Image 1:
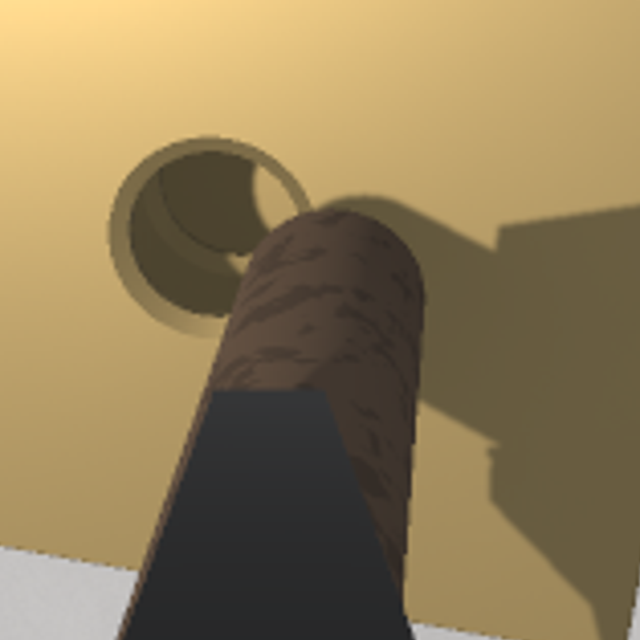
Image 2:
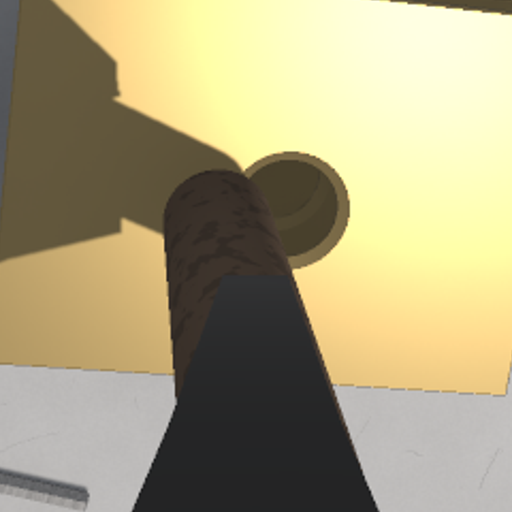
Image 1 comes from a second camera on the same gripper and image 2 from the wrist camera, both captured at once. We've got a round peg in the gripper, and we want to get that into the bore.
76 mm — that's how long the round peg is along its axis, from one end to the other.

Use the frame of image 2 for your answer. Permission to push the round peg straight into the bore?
Not yet. Move the round peg 11.6 mm right and 5.5 mm away from the camera. Then push it straight in.
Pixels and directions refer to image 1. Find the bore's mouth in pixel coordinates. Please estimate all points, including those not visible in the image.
(213, 239)
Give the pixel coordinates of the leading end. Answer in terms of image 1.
(333, 295)
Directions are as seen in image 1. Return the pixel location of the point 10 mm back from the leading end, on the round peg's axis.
(324, 338)
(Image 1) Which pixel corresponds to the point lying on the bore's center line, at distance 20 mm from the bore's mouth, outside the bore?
(179, 317)
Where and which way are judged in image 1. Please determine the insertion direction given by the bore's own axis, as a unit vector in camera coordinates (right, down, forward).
[0.11, -0.20, 0.97]
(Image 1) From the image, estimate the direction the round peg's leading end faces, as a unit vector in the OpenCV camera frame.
[0.11, -0.20, 0.97]
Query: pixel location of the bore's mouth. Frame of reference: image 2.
(288, 211)
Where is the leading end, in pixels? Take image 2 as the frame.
(217, 221)
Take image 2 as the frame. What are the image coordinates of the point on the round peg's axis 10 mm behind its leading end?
(222, 246)
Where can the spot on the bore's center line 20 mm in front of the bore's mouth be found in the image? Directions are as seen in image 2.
(307, 260)
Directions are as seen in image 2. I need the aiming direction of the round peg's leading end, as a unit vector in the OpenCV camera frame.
[-0.11, -0.20, 0.97]
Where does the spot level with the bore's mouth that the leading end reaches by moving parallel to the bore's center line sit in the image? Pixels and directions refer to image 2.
(213, 202)
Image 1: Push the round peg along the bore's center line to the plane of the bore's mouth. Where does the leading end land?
(340, 264)
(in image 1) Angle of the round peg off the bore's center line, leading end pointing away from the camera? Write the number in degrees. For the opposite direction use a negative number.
0
